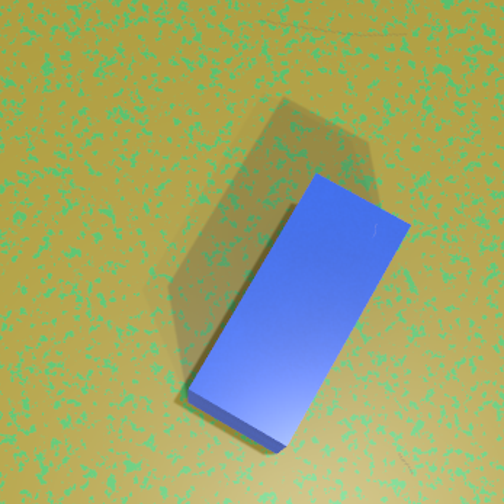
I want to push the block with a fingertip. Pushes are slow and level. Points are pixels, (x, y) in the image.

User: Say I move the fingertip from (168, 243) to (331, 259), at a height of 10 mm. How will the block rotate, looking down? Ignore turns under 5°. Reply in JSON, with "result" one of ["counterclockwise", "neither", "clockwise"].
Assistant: {"result": "clockwise"}

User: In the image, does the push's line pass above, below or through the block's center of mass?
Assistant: Above it

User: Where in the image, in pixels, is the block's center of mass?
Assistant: (296, 316)
